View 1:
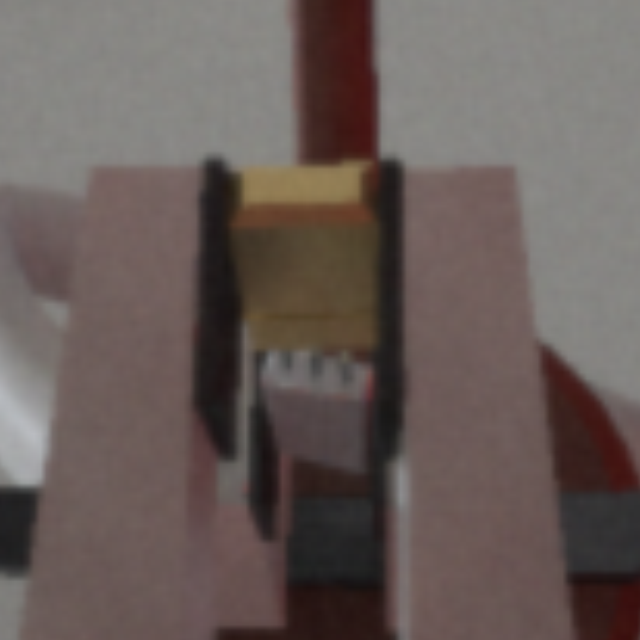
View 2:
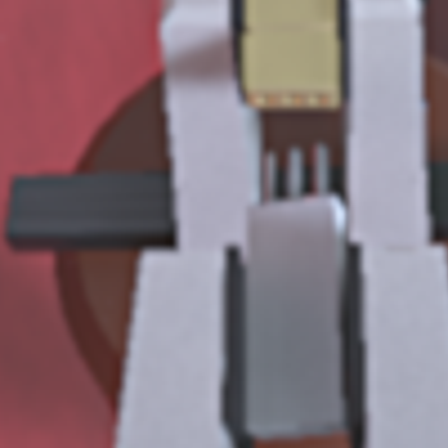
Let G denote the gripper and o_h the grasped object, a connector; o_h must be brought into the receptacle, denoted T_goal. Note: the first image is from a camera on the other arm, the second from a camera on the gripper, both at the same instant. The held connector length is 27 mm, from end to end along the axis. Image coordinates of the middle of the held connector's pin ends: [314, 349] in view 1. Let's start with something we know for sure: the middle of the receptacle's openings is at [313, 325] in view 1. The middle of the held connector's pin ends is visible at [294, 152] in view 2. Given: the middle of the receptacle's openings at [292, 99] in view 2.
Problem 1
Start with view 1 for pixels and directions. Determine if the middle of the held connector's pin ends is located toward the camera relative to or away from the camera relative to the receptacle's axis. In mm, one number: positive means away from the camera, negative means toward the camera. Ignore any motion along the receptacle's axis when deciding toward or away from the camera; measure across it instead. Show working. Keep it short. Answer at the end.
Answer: View 1: tip at [314, 349], receptacle at [313, 325]
View 2: tip at [294, 152], receptacle at [292, 99]
Let g be the gap along the axis, d the offset away from view 1's camera, and s the offset to the right in view 1
s ≈ -0.1 mm
In view 1 it looks 2.0 mm out along the axis: 0.36 g - 0.93 d = 2.0
In view 2 it looks 5.1 mm out along the axis: 0.87 g - 0.49 d - 0.03 s = 5.1
Solving: g = 5.9 mm, d = 0.2 mm
So: 0.2
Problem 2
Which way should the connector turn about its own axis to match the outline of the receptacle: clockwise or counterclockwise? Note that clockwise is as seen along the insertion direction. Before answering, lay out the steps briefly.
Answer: Across its tip, its midline runs from [278, 341] to [351, 358]
Matched to the receptacle, that would run from [276, 351] to [352, 348]
So it's rolled about 17° counterclockwise
So: clockwise
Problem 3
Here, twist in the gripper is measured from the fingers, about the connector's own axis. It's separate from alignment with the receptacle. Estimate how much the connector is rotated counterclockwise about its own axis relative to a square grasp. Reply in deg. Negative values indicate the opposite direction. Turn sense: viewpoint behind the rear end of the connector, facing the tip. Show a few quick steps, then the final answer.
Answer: Across its tip, its midline runs from [278, 341] to [351, 358]
Square in the fingers, that would run from [276, 349] to [352, 350]
So it's rolled about 14° counterclockwise
So: 14
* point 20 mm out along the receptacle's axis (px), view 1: [320, 405]
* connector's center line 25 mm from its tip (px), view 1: [323, 439]
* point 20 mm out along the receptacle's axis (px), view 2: [296, 290]
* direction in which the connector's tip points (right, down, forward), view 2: [-0.02, -0.85, 0.53]
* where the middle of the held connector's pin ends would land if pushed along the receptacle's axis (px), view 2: [292, 99]
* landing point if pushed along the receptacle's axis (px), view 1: [312, 323]
